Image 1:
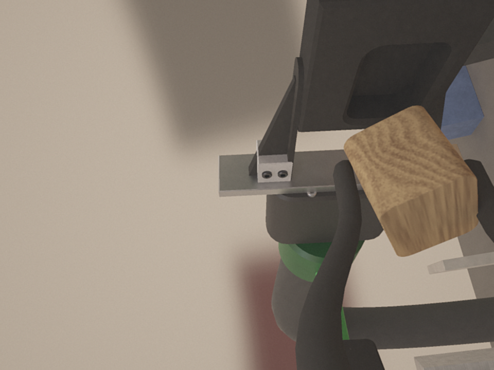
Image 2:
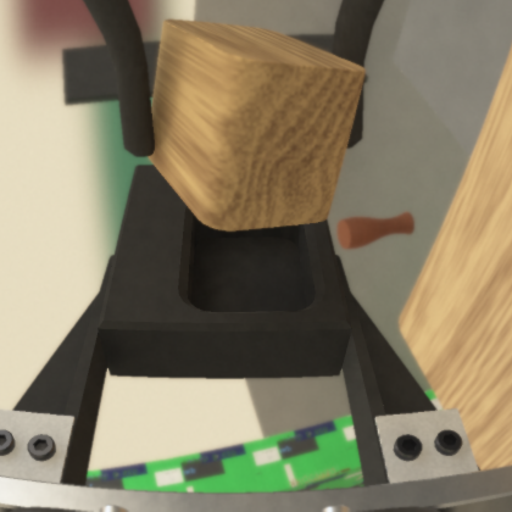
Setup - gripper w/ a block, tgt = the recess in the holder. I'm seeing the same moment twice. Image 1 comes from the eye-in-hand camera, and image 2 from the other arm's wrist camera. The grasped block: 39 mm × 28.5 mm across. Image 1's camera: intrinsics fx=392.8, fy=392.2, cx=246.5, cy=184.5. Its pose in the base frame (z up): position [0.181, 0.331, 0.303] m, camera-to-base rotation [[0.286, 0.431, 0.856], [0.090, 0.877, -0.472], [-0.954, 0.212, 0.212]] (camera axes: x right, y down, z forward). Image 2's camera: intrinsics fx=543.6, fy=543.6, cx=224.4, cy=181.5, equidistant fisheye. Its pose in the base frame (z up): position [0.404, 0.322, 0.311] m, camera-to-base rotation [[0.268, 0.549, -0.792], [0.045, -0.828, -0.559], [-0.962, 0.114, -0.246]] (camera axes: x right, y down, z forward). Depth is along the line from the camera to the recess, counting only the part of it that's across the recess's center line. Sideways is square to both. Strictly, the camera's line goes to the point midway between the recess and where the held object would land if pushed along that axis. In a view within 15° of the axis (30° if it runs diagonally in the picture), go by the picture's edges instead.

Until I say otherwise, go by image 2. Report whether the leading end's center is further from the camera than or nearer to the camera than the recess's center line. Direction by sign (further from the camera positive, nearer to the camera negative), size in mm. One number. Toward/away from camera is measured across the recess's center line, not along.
-6.9
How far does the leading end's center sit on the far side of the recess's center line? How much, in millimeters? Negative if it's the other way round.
-6.9
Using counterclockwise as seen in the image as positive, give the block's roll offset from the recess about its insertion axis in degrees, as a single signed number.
25
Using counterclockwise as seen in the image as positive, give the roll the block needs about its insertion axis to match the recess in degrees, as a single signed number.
-25
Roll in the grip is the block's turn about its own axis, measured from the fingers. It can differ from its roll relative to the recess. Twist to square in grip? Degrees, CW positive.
+27°
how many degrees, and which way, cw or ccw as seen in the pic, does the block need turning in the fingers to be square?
27° cw
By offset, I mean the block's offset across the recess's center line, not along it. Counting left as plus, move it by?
-4.4 mm
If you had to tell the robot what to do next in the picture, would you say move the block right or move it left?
I'd say move it right.
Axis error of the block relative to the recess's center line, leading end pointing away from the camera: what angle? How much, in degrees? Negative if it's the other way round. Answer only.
-11
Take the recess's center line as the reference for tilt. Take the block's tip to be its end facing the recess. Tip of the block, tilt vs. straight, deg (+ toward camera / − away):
11°
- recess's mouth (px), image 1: [395, 89]
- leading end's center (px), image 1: [391, 153]
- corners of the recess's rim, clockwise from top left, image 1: [369, 50], [459, 45], [415, 119], [344, 123]
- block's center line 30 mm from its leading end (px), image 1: [431, 221]
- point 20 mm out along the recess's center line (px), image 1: [407, 133]
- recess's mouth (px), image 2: [249, 245]
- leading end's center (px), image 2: [231, 182]
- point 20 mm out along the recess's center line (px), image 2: [252, 179]
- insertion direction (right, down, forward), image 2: [0.00, 0.82, 0.57]
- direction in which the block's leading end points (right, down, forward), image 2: [-0.16, 0.90, 0.40]
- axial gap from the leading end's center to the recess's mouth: 24.0 mm
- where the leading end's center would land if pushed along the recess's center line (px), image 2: [231, 264]
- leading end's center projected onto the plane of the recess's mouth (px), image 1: [377, 101]
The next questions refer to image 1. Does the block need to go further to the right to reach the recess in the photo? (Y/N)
Y
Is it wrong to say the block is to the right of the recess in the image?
Yes
